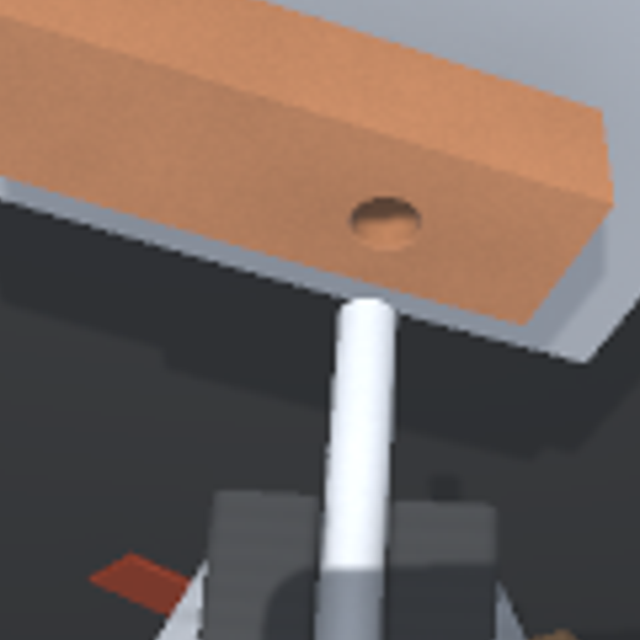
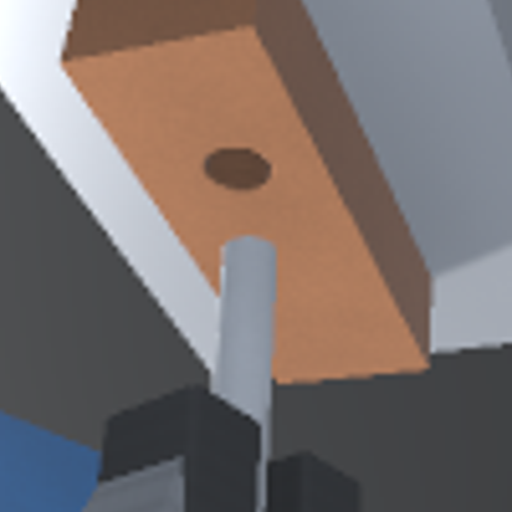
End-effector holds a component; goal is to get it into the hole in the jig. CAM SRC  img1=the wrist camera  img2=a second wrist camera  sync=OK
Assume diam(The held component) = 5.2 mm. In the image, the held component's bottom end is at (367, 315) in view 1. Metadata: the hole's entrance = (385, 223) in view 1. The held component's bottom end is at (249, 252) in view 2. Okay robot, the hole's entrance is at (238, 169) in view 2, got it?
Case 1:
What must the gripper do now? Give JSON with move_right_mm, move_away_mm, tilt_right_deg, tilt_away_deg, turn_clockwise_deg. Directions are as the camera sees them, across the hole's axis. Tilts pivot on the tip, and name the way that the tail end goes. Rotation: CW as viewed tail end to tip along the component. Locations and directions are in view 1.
{"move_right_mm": 1.4, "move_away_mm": -1.8, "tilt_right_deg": 1, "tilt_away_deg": -4, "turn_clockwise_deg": 0}
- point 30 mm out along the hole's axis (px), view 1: (377, 491)
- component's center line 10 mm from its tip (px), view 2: (244, 341)
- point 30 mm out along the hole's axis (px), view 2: (198, 439)
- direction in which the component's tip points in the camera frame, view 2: [0.07, -0.71, 0.70]
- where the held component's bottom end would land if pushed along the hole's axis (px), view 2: (260, 170)
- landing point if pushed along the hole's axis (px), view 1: (370, 236)
